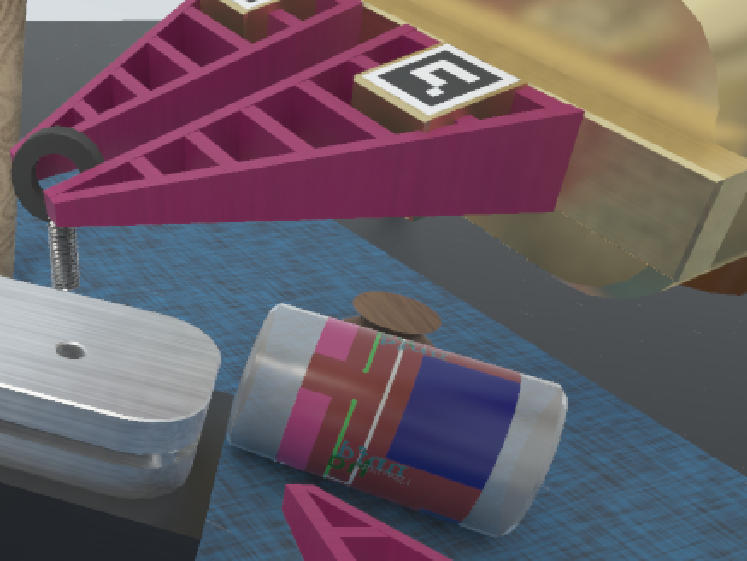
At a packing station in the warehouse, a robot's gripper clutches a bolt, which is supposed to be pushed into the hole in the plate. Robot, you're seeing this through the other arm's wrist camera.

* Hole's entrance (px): (70, 350)
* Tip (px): (66, 285)
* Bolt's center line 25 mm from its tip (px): (55, 145)
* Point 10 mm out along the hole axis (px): (78, 302)
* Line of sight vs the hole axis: 59 degrees
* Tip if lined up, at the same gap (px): (81, 284)
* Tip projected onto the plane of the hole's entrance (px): (56, 351)
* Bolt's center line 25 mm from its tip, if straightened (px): (86, 146)
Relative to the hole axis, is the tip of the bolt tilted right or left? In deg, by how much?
Right, 11 degrees
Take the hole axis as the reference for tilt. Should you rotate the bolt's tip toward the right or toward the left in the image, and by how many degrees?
Toward the left, 11°
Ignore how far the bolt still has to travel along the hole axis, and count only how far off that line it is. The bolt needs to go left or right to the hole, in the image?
Right
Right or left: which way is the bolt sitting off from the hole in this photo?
left
